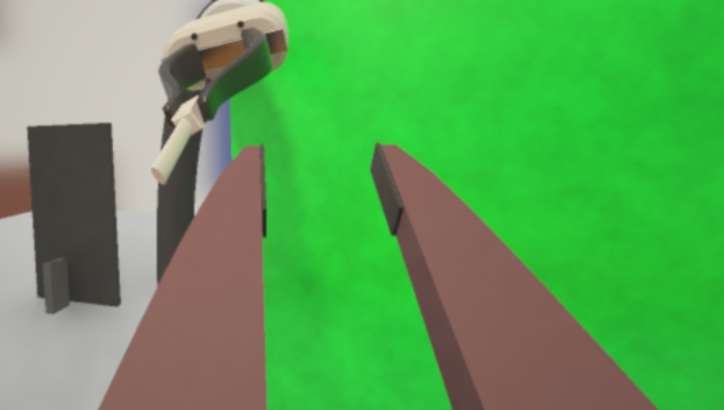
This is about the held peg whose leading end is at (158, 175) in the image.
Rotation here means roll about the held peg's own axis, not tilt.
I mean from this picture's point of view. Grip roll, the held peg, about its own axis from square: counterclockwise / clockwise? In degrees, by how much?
Counterclockwise, 16°

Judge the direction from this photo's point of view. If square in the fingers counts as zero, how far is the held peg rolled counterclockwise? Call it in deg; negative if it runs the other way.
16

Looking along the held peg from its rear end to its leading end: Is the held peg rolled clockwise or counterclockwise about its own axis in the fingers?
Clockwise

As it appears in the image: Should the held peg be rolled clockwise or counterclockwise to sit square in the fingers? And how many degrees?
Clockwise, 16°
